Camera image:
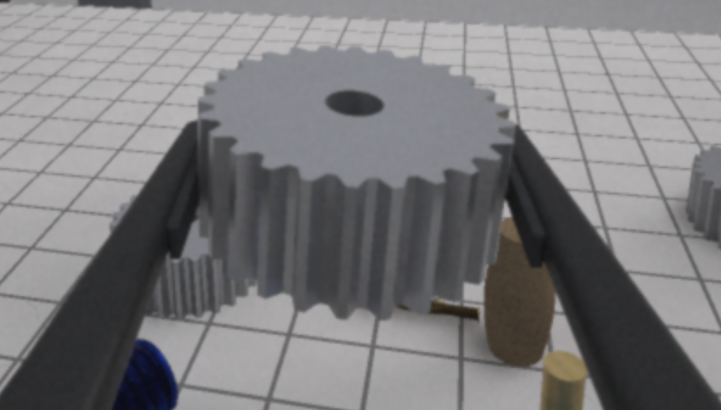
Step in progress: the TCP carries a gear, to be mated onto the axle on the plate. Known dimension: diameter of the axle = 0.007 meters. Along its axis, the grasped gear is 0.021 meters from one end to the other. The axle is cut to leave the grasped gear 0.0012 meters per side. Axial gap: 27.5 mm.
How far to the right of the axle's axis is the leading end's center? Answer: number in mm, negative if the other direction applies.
-37.4
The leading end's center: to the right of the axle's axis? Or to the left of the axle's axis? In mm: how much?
left, 37.4 mm
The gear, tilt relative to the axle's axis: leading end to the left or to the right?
left
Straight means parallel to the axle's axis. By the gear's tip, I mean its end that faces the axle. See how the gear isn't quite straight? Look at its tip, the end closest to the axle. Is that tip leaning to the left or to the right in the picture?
Left
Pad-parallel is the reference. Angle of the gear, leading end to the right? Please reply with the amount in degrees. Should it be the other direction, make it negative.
-4
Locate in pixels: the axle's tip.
[565, 365]
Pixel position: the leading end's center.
[345, 215]
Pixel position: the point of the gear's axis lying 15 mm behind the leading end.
[351, 136]
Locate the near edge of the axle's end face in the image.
[567, 380]
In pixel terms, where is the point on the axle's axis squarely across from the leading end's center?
[578, 226]
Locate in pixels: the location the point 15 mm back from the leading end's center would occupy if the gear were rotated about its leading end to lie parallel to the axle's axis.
[345, 135]
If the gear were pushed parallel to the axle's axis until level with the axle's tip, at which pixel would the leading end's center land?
[346, 350]
